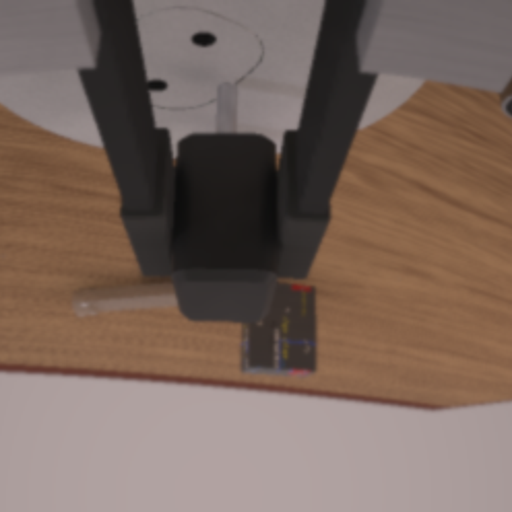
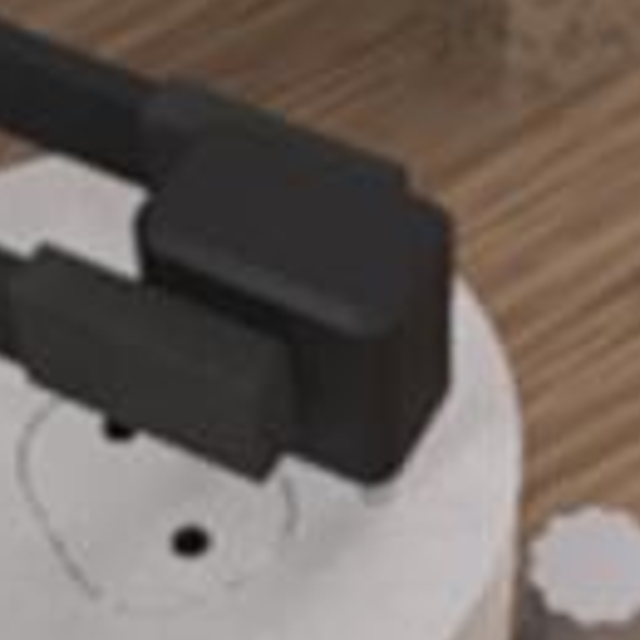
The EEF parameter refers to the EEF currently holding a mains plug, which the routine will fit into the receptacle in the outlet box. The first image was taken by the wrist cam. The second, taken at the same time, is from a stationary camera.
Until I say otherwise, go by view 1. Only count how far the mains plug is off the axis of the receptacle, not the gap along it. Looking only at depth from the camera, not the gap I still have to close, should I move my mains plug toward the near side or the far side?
Toward the near side.

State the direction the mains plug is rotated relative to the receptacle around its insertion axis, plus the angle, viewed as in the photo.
counterclockwise, 33°

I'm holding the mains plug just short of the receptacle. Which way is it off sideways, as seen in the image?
Right.

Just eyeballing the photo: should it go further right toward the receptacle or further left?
It should go further left.
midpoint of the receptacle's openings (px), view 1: (178, 63)
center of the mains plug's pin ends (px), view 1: (227, 110)
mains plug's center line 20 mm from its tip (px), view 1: (225, 185)
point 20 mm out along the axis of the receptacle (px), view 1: (174, 141)
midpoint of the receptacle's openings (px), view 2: (155, 483)
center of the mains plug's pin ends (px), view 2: (307, 463)
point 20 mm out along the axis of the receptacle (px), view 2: (141, 387)
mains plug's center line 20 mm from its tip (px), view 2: (301, 365)
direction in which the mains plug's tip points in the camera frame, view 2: [-0.01, 0.59, 0.80]
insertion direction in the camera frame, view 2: [-0.01, 0.59, 0.80]
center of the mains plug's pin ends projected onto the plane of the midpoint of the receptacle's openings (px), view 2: (307, 472)
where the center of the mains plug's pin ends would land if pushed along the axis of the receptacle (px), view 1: (227, 104)
